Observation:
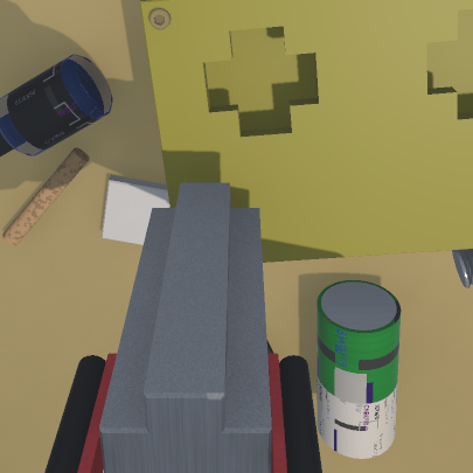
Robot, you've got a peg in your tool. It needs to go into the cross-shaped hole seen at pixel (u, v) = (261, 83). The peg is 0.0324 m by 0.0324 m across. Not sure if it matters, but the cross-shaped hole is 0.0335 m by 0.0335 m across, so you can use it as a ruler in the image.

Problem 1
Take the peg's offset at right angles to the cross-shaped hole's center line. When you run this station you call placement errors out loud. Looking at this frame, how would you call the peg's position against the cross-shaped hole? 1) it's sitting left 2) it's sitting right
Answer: 1

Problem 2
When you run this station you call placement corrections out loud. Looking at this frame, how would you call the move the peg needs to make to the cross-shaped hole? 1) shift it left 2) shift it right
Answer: 2

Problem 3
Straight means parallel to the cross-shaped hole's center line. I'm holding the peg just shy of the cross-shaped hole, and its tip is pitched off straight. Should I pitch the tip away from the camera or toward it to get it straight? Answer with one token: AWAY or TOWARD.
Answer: AWAY

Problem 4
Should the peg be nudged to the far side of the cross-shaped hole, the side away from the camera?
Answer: No

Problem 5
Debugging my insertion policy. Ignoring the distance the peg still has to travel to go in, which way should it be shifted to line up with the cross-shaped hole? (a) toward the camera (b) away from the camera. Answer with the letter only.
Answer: a

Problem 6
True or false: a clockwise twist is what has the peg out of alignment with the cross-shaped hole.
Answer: True

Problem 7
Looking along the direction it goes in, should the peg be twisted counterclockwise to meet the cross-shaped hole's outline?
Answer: Yes.

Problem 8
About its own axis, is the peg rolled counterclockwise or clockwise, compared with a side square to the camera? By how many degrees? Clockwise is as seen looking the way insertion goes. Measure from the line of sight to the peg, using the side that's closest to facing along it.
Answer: 5° counterclockwise

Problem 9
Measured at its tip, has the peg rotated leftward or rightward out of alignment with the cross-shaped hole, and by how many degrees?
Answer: Leftward, 2°

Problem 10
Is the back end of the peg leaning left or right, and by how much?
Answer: Right, 2°
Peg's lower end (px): [206, 227]
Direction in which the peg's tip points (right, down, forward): [0.00, -0.35, 0.94]
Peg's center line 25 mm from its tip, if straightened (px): [198, 276]
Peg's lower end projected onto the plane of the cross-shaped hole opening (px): [208, 213]
